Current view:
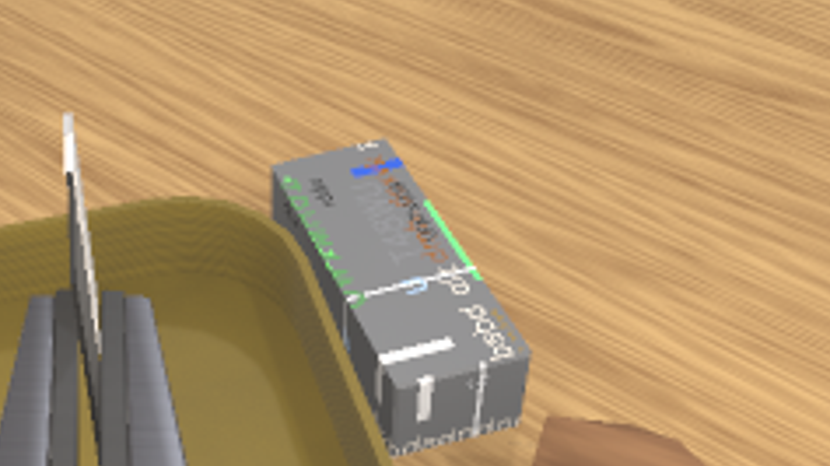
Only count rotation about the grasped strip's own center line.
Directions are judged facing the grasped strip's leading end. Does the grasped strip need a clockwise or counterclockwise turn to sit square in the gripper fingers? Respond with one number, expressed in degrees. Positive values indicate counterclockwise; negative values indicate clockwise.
6
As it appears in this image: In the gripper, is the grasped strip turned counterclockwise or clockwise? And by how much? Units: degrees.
counterclockwise, 6°
